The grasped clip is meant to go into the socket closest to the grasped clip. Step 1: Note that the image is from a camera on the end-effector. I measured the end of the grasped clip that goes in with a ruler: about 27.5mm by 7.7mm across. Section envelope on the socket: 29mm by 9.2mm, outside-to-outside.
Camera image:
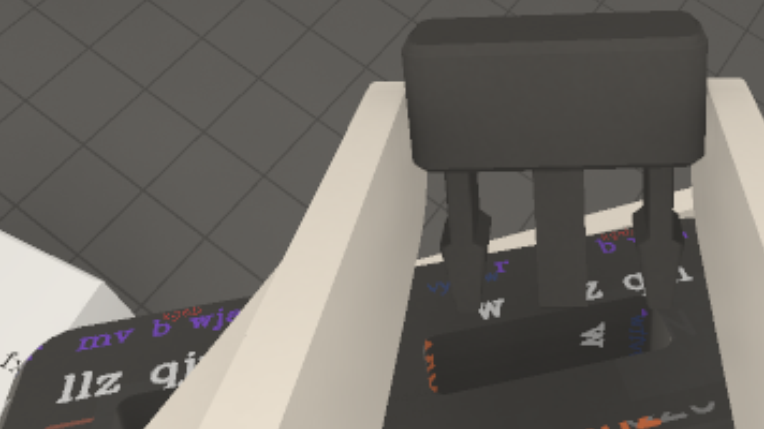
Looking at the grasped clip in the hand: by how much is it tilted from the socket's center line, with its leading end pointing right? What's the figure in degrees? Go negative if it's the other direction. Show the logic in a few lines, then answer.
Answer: Leading end at (563, 290)
30 mm back along its center line: (554, 52)
If it were straight, that would be at (560, 65)
The difference has a component of 5.6 px left
At about 9.58 px/mm, that's 5.6 / 9.58 = 0.6 mm
Its rear end leans asin(0.6 / 30) = 1° that way, so its leading end points right
So: +1

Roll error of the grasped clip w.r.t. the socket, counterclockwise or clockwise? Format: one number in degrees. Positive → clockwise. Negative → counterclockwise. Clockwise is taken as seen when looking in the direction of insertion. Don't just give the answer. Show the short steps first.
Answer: Across its leading end, its midline runs from (459, 291) to (668, 288)
Matched to the socket, that would run from (460, 309) to (662, 271)
So it's rolled about 16° clockwise
So: +16

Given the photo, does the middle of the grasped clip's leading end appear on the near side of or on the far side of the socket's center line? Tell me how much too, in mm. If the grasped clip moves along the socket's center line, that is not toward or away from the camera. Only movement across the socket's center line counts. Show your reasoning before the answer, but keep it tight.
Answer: Leading end at (563, 290), socket at (547, 342)
Gap along the axis ≈ 5.8 mm
Pushed straight in, it lands at (564, 327)
Its miss has a component of 14.9 px to the far side
Scale that way ≈ 6.13 px/mm
Offset = 14.9 / 6.13 = 2.4 mm
So: 2.4 mm to the far side

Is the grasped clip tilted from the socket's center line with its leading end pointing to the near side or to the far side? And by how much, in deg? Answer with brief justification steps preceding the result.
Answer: Leading end at (563, 290)
30 mm back along its center line: (554, 52)
If it were straight, that would be at (560, 65)
The difference has a component of 14.9 px to the far side
At about 4.38 px/mm, that's 14.9 / 4.38 = 3.4 mm
Its rear end leans asin(3.4 / 30) = 7° that way, so its leading end points to the near side
So: 7 deg to the near side
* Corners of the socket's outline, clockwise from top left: (420, 338), (648, 293), (676, 345), (431, 397)
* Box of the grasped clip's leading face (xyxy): [455, 269, 672, 311]
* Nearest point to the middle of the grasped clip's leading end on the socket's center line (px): (546, 304)
